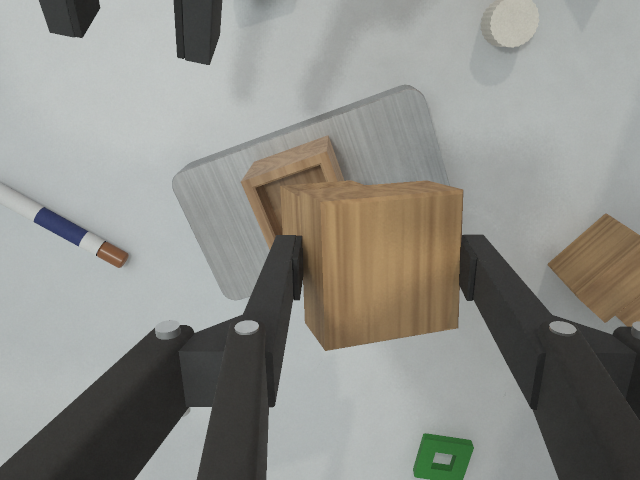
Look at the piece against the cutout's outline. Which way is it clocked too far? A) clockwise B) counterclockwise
A
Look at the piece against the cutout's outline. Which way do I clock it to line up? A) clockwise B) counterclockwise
B
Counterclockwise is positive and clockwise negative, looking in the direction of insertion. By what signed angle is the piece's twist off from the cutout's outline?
-19°
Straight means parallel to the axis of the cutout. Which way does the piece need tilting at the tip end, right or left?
Right
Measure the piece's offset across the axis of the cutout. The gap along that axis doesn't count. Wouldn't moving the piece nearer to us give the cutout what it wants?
No
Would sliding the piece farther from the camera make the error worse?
No
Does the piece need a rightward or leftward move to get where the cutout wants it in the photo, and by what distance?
Leftward, 8.1 mm
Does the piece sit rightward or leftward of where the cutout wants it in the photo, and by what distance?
Rightward, 8.1 mm
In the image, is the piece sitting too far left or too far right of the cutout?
Right
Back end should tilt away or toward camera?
away
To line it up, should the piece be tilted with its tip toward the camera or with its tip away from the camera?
Tilt it 11° with its tip toward the camera.
